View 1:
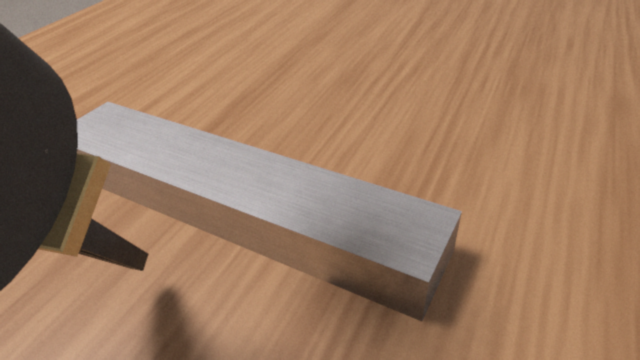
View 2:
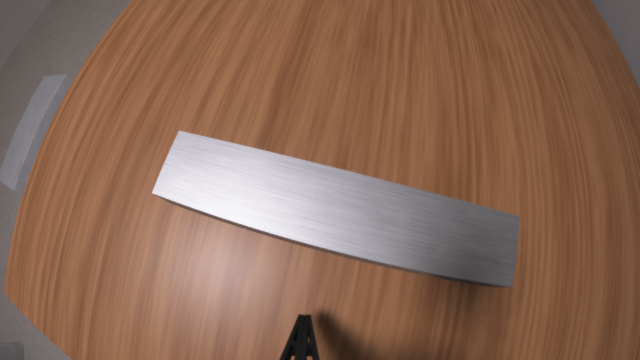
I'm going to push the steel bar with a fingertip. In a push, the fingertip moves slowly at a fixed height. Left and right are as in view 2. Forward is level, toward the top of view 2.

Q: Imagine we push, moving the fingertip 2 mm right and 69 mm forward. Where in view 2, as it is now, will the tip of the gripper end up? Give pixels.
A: (308, 196)

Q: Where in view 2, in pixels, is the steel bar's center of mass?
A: (338, 214)

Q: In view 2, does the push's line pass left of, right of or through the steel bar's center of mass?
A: Left of it

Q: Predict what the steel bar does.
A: It slides, and turns clockwise by about 15° (seen from above).
